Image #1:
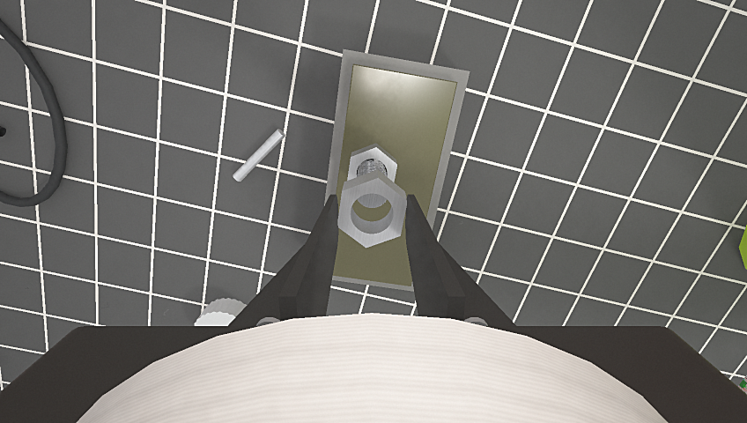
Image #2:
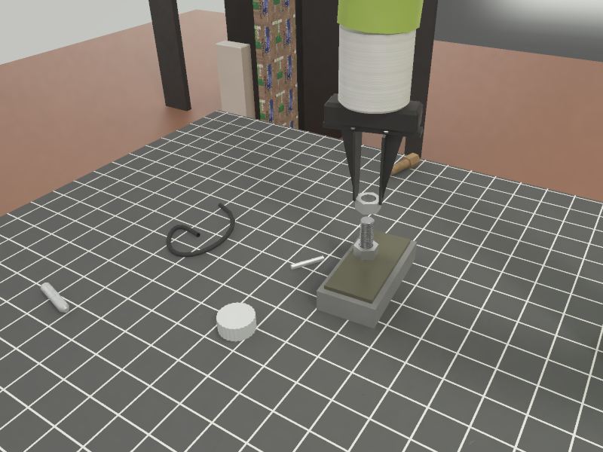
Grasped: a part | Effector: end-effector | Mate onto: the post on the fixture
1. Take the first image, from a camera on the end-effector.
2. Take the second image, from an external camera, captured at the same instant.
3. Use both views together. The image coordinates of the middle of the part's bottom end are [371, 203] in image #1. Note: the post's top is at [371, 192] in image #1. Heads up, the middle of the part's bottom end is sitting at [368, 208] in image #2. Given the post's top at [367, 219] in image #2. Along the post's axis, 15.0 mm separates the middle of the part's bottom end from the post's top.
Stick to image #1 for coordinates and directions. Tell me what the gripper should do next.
It's lined up and straight, so slide it straight on.
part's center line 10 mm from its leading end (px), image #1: [371, 211]
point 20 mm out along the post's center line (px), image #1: [371, 206]
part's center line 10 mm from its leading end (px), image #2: [368, 201]
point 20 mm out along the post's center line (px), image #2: [368, 204]
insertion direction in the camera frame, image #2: [0.02, 0.84, 0.55]
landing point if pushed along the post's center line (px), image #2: [367, 219]
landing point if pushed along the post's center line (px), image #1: [371, 192]
